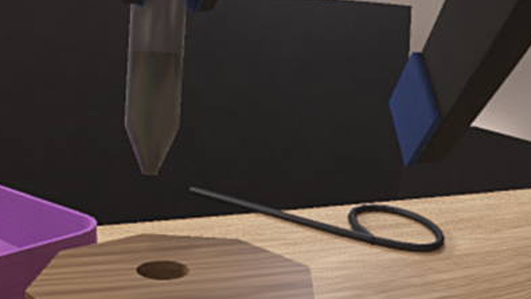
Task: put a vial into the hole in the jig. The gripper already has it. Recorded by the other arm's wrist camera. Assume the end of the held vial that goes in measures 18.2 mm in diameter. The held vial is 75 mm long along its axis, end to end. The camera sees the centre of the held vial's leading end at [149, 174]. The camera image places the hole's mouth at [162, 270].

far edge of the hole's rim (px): [162, 260]
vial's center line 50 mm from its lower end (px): [157, 26]
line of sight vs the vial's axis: 79°
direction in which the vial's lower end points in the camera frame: [-0.06, 0.97, 0.23]
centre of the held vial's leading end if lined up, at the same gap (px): [163, 176]
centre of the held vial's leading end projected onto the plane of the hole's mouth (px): [149, 267]
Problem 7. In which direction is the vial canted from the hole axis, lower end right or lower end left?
left
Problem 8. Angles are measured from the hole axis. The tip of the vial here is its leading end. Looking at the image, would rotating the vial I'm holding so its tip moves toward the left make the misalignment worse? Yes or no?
Yes
